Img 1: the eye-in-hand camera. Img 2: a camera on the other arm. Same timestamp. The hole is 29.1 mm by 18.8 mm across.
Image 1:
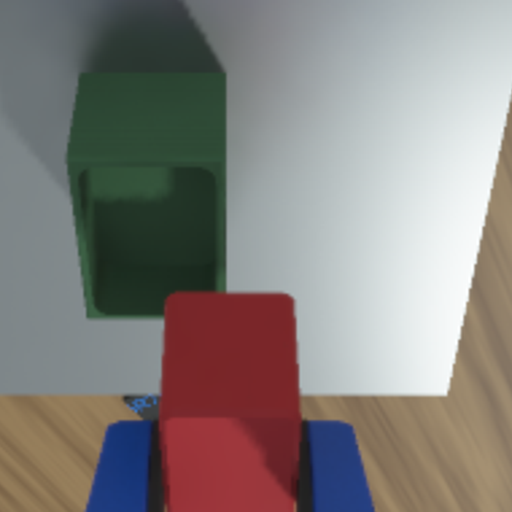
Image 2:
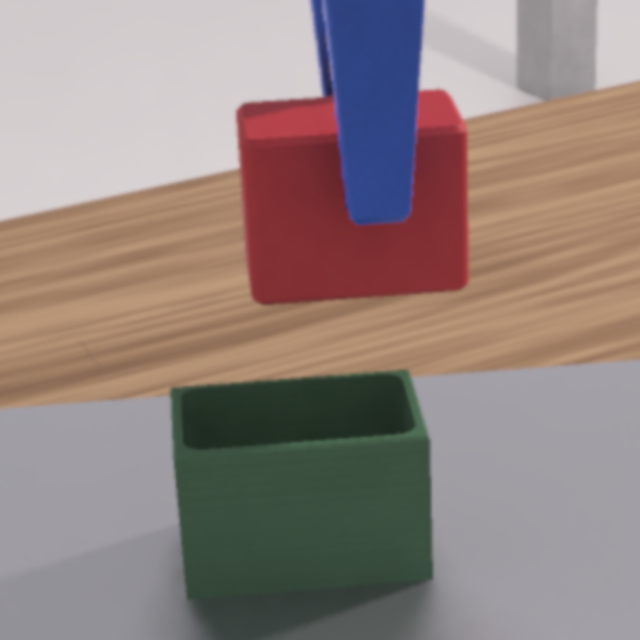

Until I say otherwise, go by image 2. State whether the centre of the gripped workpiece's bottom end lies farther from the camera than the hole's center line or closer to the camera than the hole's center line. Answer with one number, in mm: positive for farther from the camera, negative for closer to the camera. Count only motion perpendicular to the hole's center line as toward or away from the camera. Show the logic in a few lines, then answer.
Image 2: leading end at (355, 275), hole at (295, 410)
Image 1: leading end at (230, 357), hole at (151, 246)
Let g be the gap along the axis, d the offset away from image 2's camera, and s the offset to the right in image 2
s ≈ 8.5 mm
In image 2 it looks 16.8 mm out along the axis: 0.91 g + 0.42 d - 0.01 s = 16.8
In image 1 it looks 12.2 mm across the axis (right is positive): 1.0 d + 0.04 s = 12.2
Solving: g = 13.1 mm, d = 11.9 mm
So: 11.9
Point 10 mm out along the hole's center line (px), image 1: (147, 295)
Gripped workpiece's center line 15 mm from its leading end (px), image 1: (230, 442)
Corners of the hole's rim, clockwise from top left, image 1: (76, 166), (216, 166), (217, 315), (94, 315)
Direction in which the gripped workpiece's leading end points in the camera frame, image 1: [0.00, -0.71, 0.70]
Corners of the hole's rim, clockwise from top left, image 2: (180, 389), (400, 372), (418, 433), (183, 451)
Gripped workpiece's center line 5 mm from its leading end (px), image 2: (354, 238)
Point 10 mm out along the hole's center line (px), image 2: (291, 337)
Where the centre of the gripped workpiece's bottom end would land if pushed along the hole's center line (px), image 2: (359, 369)
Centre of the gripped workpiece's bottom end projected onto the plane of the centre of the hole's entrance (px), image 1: (230, 291)

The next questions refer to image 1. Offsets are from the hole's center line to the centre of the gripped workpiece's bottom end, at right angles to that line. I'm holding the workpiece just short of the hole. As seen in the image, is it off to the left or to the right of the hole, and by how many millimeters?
To the right, 11.8 mm

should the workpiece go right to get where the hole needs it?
no

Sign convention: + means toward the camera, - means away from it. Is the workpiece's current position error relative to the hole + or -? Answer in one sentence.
The error is -.

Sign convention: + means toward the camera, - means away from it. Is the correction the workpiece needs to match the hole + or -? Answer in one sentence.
The correction is +.
